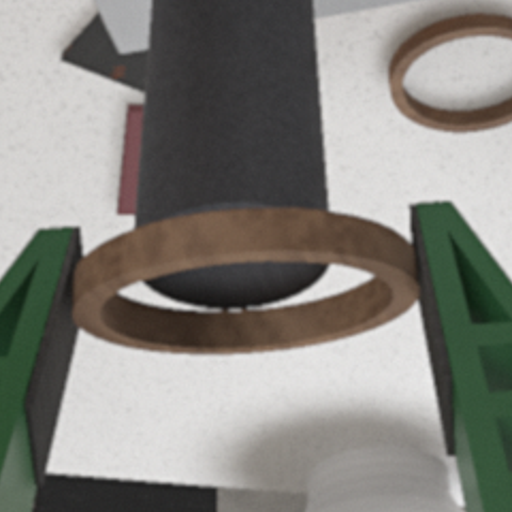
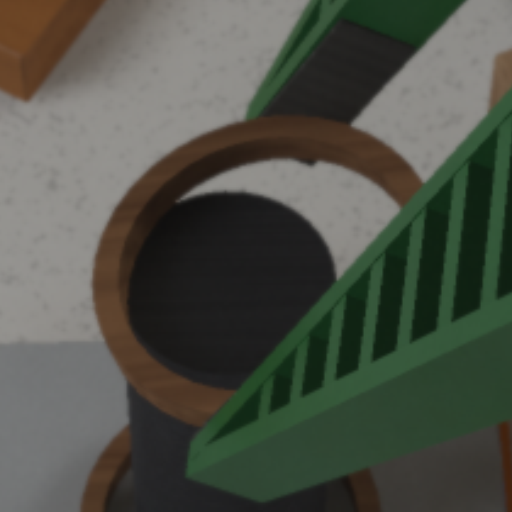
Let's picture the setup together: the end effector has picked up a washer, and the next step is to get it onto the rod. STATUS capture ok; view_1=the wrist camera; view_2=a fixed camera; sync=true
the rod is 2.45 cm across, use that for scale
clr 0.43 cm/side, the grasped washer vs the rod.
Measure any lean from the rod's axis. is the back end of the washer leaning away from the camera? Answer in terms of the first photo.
yes

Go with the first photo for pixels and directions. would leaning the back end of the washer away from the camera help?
no

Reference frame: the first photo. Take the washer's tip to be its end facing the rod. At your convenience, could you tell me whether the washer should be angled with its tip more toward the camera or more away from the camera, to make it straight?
Away

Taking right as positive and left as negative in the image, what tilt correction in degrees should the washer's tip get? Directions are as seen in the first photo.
2°

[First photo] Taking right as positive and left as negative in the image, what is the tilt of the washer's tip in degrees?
-2°

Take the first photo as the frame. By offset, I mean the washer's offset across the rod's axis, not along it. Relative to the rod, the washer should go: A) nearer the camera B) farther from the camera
B

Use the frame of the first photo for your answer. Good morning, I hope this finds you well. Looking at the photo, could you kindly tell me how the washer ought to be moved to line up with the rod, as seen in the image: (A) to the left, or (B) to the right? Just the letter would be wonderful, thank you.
A

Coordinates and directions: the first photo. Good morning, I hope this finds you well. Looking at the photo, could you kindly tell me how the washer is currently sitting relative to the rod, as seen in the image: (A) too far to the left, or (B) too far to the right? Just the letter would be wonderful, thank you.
B
